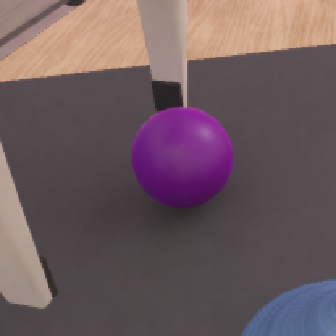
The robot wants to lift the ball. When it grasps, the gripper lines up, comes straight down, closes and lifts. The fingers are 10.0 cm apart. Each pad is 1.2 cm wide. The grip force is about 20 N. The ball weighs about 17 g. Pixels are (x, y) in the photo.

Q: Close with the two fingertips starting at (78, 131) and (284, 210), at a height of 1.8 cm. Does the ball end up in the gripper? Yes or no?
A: Yes
